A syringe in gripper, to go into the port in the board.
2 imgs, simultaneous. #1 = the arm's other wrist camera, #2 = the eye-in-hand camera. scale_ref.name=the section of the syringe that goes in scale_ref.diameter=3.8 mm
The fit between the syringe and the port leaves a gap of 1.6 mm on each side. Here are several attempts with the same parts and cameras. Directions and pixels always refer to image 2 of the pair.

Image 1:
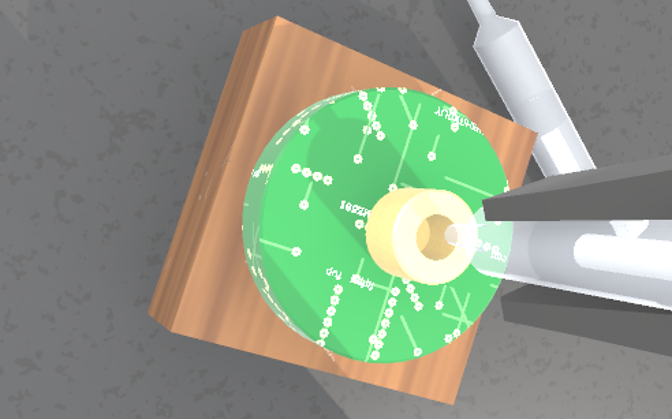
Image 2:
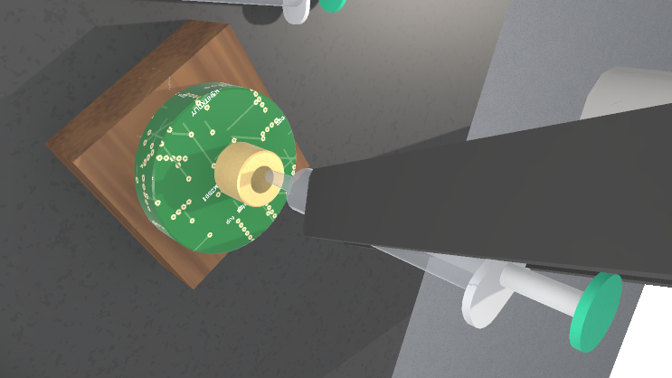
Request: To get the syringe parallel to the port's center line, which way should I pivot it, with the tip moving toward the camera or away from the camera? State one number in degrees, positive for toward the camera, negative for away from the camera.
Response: 1
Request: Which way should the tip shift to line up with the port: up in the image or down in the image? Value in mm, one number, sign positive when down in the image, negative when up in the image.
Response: 1.6
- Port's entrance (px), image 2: (262, 179)
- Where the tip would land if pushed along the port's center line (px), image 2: (264, 173)
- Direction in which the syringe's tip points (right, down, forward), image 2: [-0.64, -0.29, 0.71]
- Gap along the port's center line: 2.5 mm

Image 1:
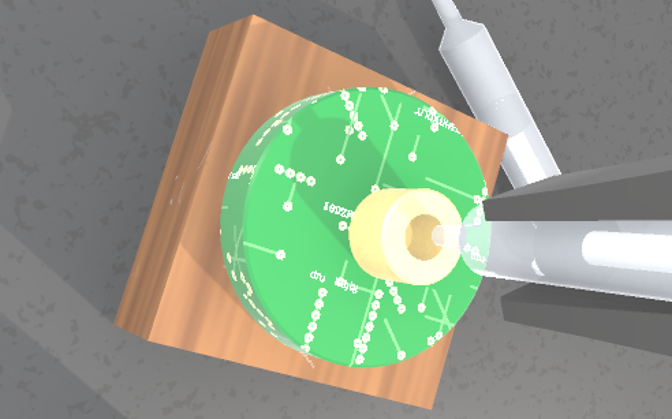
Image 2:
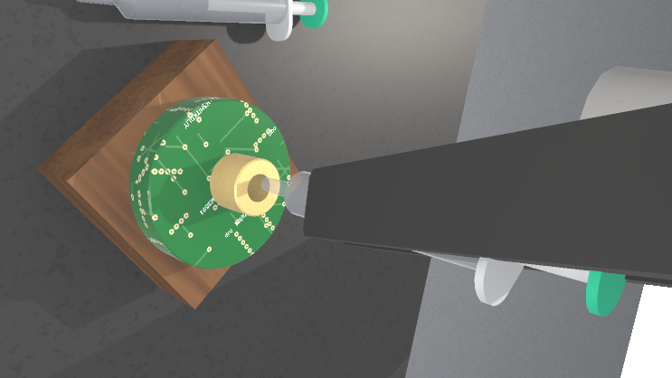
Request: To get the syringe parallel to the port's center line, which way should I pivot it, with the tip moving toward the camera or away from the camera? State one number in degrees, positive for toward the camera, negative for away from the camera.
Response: 0
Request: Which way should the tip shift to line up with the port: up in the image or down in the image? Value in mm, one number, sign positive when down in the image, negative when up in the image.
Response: 1.4
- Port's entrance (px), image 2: (258, 188)
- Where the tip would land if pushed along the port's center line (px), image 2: (260, 182)
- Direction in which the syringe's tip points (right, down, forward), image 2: [-0.68, -0.20, 0.71]
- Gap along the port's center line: 2.1 mm

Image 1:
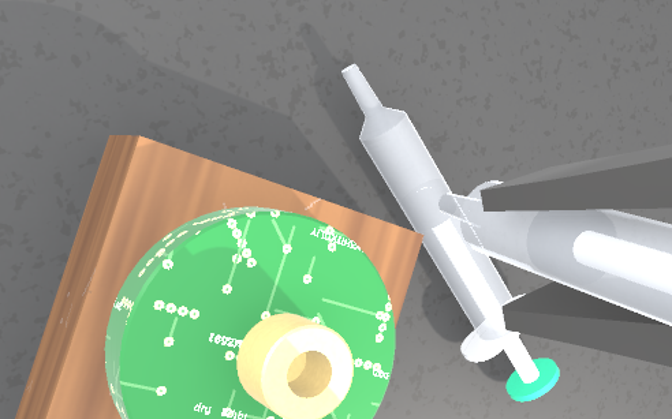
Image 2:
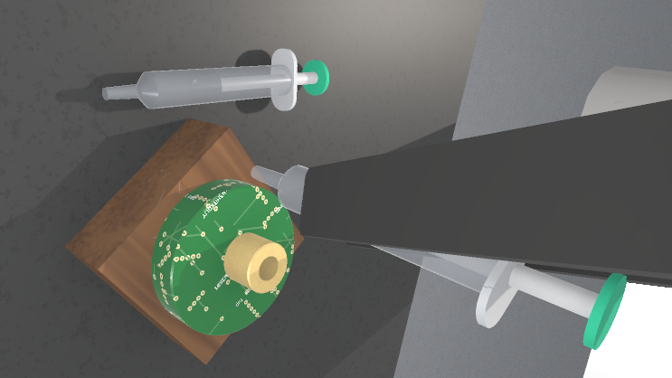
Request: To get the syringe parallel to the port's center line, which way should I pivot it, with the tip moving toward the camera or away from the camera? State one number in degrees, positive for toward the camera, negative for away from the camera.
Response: -5
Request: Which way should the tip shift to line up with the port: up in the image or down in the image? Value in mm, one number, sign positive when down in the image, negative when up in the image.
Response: 21.6
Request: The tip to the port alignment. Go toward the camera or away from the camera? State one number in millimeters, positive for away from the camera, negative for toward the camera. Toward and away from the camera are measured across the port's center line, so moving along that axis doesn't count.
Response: 23.1
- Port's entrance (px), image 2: (268, 268)
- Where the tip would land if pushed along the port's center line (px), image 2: (239, 166)
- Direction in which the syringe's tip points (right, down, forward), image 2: [-0.72, -0.31, 0.62]
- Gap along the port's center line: 6.1 mm

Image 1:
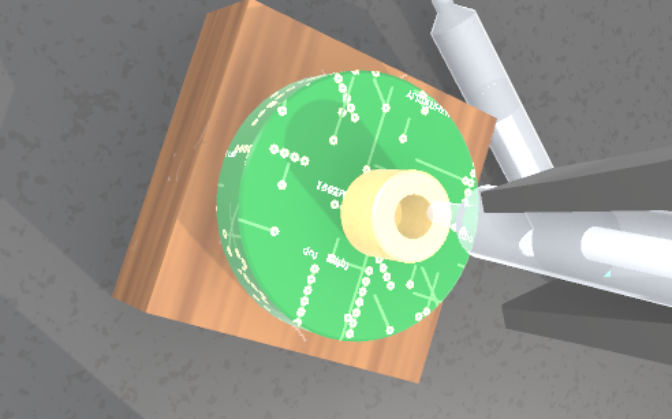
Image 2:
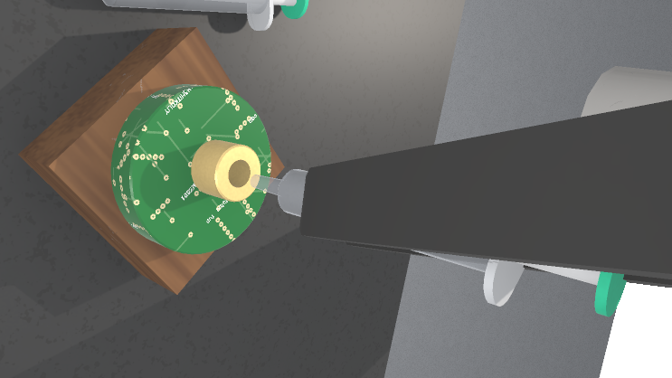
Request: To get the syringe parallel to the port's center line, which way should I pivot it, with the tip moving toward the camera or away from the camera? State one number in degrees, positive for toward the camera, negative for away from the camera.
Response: -4
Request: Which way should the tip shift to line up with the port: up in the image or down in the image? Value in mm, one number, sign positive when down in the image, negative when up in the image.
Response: -0.8
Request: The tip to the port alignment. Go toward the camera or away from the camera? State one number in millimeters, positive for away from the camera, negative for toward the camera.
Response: 1.4
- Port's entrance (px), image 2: (239, 173)
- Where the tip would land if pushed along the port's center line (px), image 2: (234, 175)
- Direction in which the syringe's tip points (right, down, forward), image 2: [-0.74, -0.21, 0.64]
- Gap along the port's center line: 7.9 mm
